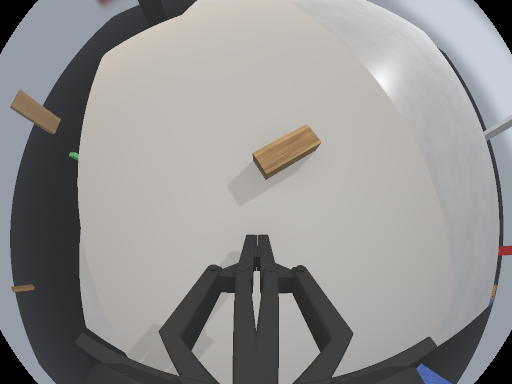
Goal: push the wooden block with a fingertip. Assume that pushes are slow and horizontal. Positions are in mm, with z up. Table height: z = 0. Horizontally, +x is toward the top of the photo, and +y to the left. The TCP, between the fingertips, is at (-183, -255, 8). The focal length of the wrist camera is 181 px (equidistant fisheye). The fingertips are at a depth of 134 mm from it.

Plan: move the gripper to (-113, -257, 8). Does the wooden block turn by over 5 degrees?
Yes

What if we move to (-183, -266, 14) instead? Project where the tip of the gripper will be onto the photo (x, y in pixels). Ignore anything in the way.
(273, 241)

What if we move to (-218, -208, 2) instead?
(200, 279)

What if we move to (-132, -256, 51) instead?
(260, 156)
